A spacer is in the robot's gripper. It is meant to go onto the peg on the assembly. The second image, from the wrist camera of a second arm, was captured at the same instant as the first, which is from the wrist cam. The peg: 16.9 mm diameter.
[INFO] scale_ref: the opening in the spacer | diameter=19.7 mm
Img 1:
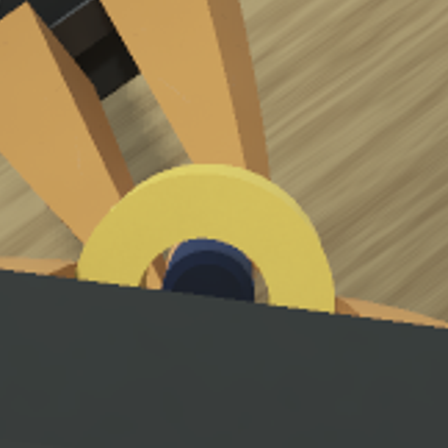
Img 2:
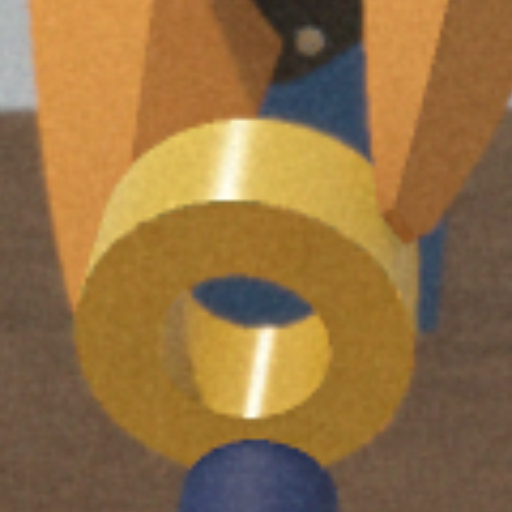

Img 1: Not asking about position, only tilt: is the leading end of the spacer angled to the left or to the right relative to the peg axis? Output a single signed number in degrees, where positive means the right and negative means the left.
1.1
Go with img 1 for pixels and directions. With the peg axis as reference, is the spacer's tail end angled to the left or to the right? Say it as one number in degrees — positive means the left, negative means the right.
1.1
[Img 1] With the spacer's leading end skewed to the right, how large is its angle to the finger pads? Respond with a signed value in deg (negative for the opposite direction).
1.1
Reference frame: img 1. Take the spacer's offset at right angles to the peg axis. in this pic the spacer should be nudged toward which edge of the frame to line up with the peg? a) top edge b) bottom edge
b
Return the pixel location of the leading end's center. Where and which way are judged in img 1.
(207, 283)
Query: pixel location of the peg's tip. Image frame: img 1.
(207, 300)
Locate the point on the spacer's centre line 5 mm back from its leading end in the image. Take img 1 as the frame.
(206, 289)
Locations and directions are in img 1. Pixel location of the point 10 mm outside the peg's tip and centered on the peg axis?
(205, 311)
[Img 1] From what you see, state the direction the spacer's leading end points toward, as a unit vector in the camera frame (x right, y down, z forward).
[0.04, -0.09, 0.99]
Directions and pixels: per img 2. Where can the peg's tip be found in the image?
(261, 490)
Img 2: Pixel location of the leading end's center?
(243, 348)
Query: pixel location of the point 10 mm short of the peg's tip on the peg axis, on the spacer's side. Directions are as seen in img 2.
(268, 432)
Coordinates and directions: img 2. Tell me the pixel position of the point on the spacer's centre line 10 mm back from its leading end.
(251, 298)
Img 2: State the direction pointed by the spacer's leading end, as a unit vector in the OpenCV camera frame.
[-0.10, 0.65, -0.76]
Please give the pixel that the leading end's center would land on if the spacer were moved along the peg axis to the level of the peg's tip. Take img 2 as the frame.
(228, 450)
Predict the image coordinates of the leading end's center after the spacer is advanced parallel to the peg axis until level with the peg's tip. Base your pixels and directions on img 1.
(210, 264)
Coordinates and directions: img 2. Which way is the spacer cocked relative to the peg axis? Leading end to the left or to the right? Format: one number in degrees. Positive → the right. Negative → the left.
-1.0
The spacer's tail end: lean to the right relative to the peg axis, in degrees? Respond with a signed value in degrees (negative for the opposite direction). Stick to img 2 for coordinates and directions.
1.0
